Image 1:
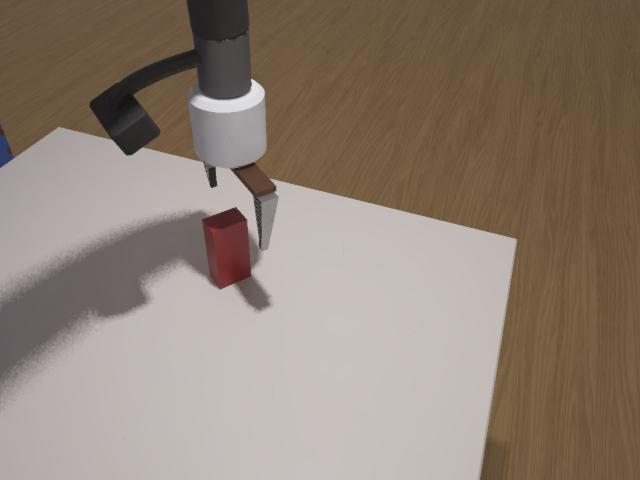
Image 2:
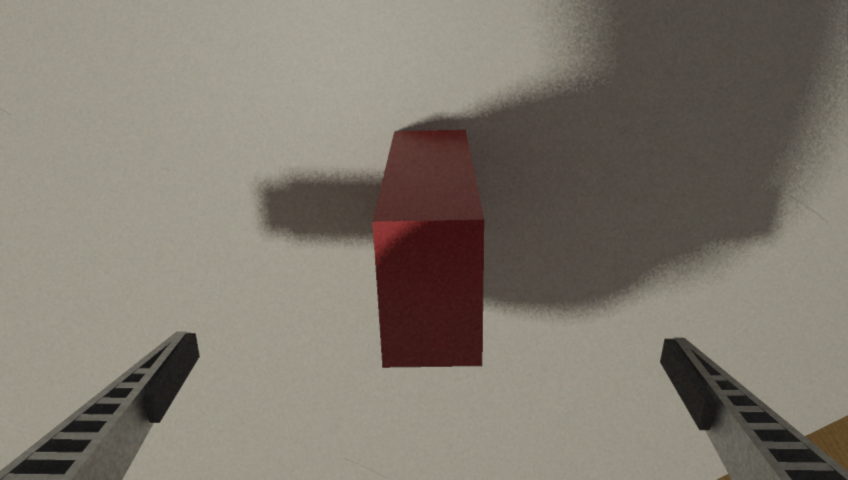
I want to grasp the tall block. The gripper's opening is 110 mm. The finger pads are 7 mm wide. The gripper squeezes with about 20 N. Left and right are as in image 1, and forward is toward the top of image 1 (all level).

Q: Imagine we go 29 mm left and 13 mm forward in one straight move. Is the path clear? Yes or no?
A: Yes
